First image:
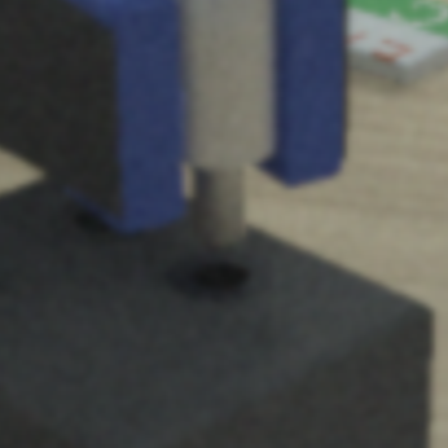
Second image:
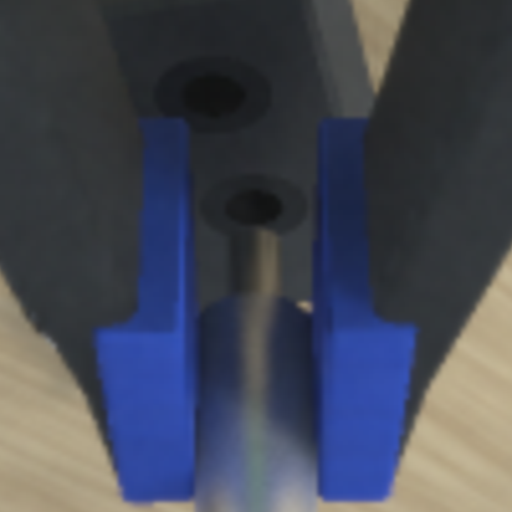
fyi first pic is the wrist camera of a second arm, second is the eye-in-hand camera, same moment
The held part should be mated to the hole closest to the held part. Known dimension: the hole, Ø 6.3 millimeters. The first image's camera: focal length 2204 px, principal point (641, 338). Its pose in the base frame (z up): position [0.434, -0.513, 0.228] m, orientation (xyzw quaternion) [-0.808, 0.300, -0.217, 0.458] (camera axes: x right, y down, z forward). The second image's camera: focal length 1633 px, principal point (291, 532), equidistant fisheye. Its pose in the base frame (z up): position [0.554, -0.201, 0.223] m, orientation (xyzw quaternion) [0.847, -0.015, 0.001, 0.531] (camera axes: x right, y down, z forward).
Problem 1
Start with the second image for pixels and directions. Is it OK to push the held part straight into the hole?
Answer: Yes. It's lined up and straight, so slide it straight in.
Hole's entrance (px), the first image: (220, 276)
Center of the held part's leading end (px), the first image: (218, 240)
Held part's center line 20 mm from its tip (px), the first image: (215, 61)
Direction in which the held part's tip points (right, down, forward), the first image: [-0.08, 0.87, 0.49]
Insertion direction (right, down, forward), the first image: [-0.08, 0.87, 0.49]
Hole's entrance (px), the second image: (254, 207)
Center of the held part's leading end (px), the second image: (254, 237)
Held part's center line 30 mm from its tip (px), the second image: (256, 493)
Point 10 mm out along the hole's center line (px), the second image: (254, 285)
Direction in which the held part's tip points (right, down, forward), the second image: [-0.02, -0.90, 0.44]
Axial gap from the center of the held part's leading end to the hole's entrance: 4 mm
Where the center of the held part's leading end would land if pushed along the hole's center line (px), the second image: (253, 206)
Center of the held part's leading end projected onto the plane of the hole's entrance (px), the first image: (219, 275)
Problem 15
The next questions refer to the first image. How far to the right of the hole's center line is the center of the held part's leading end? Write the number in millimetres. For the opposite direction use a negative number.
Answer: 0
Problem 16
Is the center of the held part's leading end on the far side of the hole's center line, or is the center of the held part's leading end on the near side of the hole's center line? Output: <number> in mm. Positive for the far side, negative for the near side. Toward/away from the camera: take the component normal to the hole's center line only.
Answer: 0
